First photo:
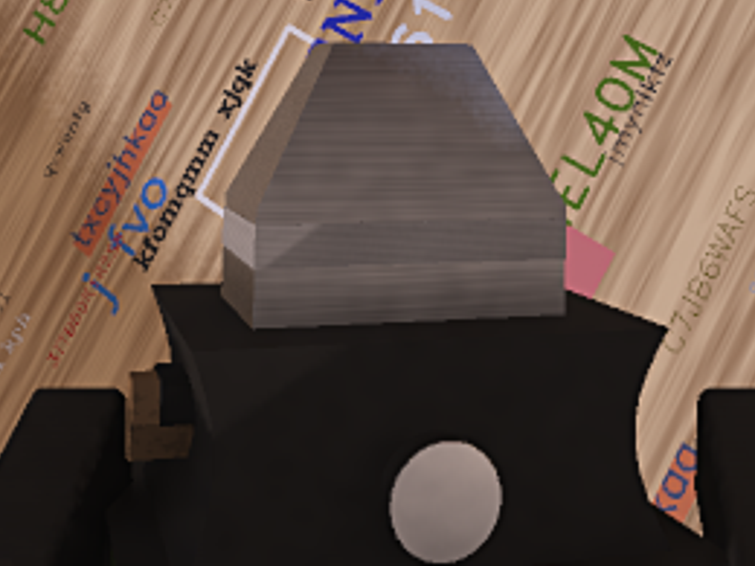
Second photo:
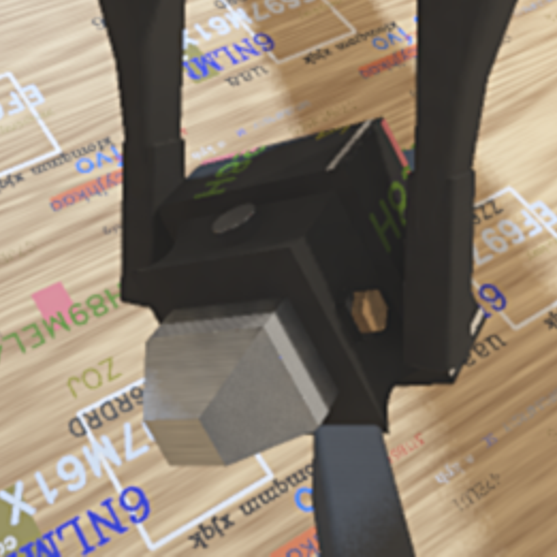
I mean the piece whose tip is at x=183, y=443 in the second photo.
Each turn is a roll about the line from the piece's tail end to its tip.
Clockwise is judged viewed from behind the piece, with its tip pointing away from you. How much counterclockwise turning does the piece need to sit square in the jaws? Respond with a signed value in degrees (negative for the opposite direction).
19
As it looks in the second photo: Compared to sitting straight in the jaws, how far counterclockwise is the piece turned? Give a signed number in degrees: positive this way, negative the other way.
19
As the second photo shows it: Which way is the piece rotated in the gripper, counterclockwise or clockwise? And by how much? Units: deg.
19° counterclockwise
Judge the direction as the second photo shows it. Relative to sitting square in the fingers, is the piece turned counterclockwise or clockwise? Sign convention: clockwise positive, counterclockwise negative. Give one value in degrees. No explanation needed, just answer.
-19
